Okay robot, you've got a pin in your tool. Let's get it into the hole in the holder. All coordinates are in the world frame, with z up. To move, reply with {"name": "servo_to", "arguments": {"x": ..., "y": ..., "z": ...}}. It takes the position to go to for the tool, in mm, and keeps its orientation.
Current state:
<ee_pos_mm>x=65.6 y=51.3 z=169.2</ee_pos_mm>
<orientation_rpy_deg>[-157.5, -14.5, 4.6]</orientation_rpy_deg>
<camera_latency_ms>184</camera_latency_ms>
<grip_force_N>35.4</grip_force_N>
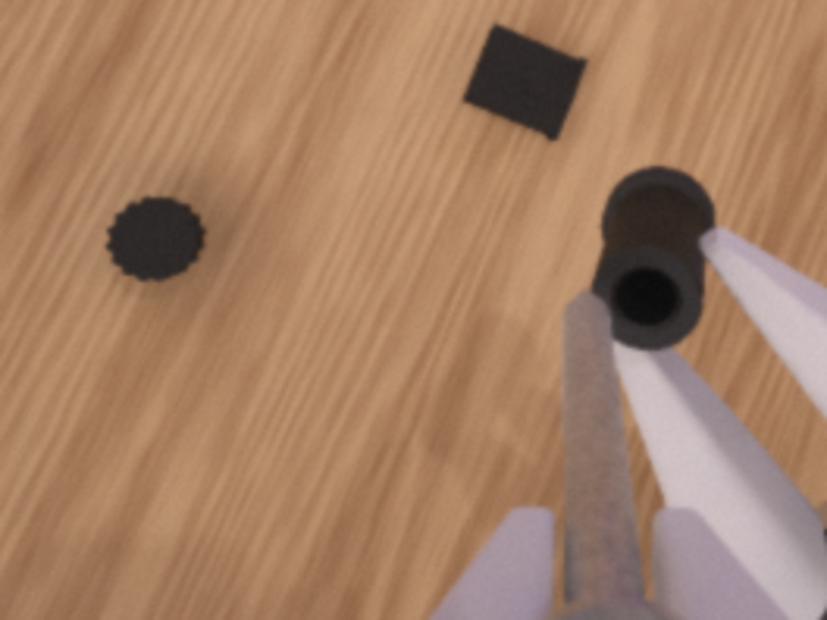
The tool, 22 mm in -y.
{"name": "servo_to", "arguments": {"x": 65.6, "y": 29.3, "z": 169.2}}
